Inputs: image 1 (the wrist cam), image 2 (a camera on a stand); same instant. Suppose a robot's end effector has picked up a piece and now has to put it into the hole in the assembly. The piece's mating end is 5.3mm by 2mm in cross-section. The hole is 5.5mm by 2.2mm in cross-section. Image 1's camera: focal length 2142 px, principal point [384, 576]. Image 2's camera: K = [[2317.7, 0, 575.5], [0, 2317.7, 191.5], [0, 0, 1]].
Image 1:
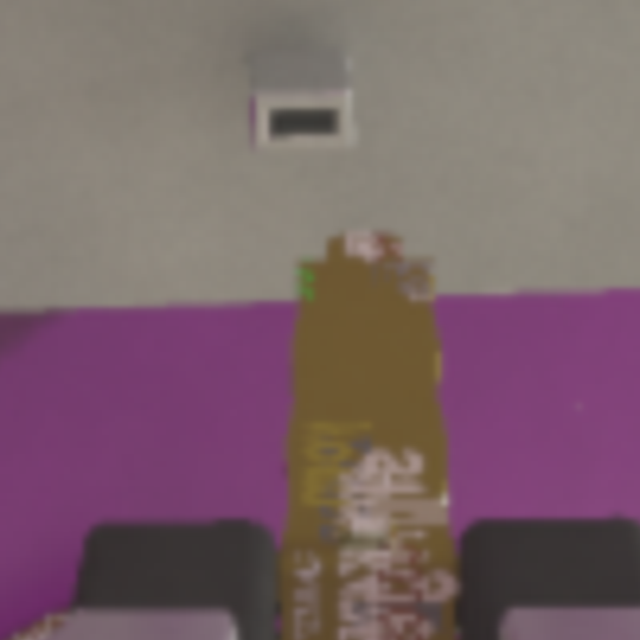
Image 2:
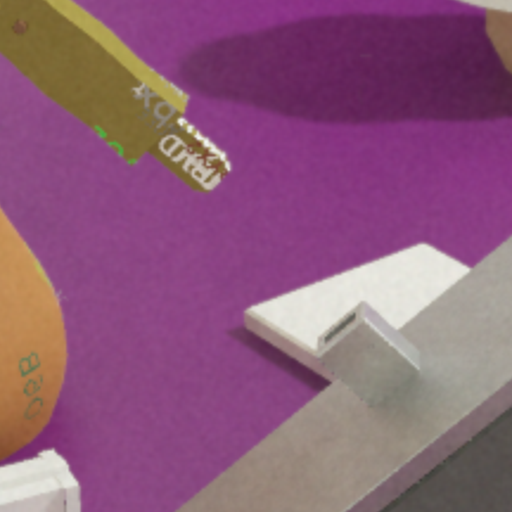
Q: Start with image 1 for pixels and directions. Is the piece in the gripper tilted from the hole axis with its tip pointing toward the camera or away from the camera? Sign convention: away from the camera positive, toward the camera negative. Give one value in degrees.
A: 2.5

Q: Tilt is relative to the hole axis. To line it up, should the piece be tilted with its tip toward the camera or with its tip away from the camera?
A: Tilt it 2.5° with its tip toward the camera.

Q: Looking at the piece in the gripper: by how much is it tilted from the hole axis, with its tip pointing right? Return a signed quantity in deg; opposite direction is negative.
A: 3.6

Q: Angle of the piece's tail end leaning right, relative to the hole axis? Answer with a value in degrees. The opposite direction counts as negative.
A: -3.6
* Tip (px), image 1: [365, 244]
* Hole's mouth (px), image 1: [302, 123]
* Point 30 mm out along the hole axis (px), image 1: [323, 285]
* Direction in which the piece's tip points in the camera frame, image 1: [-0.01, -0.52, 0.85]
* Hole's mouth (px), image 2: [338, 327]
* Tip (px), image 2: [218, 180]
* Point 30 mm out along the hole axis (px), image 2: [164, 167]
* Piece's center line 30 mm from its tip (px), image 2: [23, 16]
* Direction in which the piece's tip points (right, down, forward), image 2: [0.71, 0.63, 0.32]
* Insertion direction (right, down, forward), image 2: [0.65, 0.66, 0.37]
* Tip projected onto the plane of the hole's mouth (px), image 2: [358, 309]
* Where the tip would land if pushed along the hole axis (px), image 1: [343, 117]
